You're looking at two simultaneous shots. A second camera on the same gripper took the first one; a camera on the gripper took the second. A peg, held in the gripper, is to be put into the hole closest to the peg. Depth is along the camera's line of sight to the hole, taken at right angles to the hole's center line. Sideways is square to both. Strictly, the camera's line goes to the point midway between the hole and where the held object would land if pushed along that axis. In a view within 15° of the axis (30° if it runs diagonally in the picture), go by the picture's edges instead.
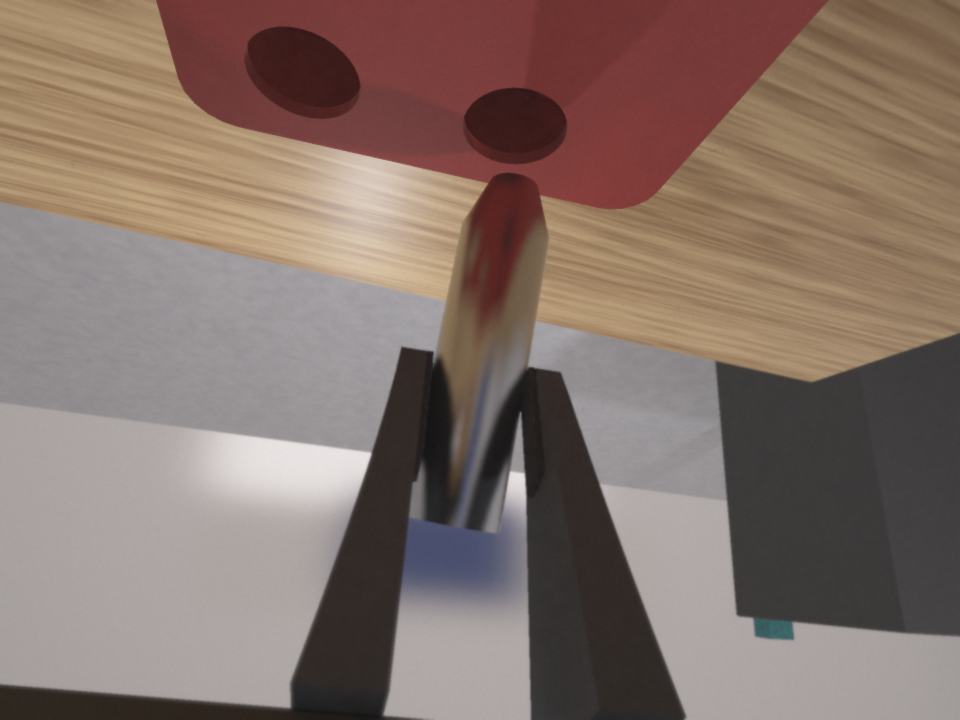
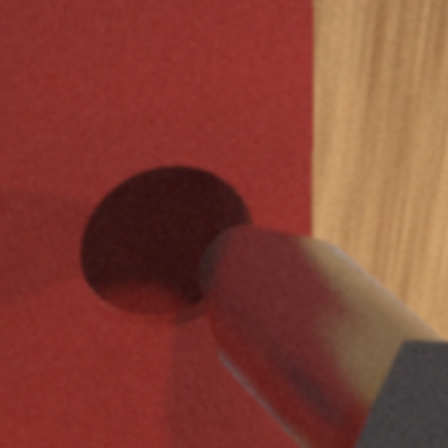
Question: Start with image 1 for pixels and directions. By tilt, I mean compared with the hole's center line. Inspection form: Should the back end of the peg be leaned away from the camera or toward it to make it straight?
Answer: The back end should be leaned 8° toward the camera.

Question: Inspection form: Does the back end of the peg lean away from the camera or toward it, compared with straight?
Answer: The back end leans 8° away from the camera.

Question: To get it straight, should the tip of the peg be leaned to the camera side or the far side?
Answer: Lean it 8° to the far side.

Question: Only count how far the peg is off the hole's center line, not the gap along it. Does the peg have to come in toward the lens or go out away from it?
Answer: in

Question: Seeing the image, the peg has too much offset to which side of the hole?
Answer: The right

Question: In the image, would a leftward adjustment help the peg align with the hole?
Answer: Yes

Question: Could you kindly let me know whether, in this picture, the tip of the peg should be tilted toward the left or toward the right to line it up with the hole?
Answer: The tip should be tilted toward the left.
